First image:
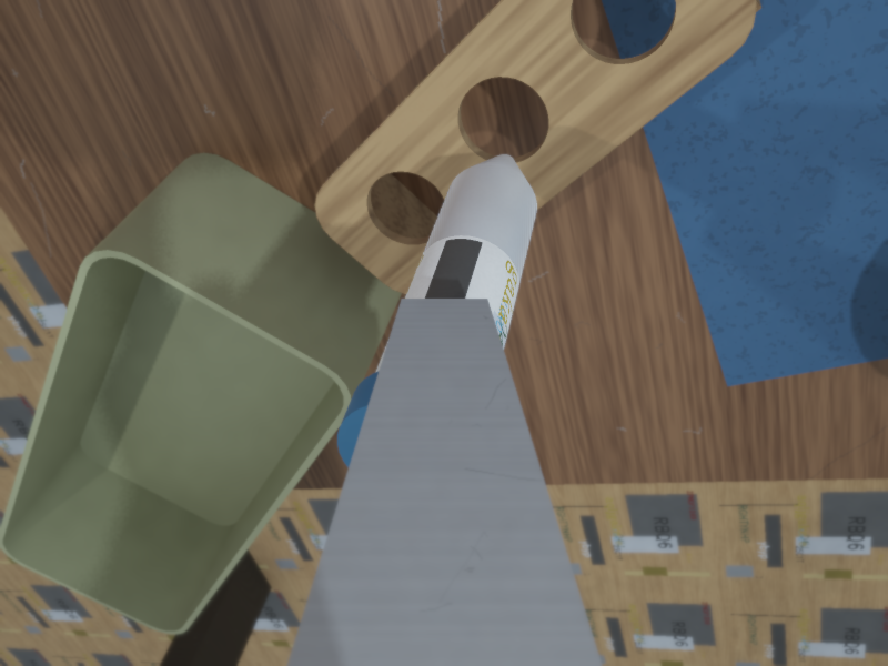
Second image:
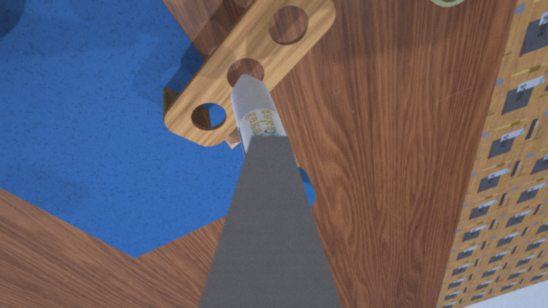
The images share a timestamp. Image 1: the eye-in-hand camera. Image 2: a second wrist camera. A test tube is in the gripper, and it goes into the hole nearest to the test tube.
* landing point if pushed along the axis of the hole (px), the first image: x=511, y=143

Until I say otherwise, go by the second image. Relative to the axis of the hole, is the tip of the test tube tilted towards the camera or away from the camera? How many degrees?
away, 3°

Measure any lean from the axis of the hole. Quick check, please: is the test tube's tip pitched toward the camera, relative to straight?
No
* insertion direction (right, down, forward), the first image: [0.21, -0.62, 0.76]
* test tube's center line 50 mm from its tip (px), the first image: x=466, y=284
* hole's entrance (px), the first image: x=502, y=121
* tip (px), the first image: x=504, y=163
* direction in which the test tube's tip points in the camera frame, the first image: [0.21, -0.66, 0.72]

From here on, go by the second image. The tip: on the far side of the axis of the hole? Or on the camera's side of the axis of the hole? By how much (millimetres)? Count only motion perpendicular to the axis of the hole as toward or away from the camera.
camera's side, 6.1 mm

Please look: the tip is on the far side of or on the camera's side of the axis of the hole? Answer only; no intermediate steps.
camera's side
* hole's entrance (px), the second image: x=245, y=75
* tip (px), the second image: x=244, y=78
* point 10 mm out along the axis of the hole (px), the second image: x=248, y=84
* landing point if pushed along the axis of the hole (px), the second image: x=241, y=67
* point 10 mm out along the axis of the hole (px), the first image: x=496, y=138
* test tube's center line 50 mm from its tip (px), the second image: x=260, y=129
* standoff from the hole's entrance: 11.7 mm

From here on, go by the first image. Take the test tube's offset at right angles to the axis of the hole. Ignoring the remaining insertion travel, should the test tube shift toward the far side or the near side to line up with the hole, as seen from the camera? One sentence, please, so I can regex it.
It should shift toward the near side.
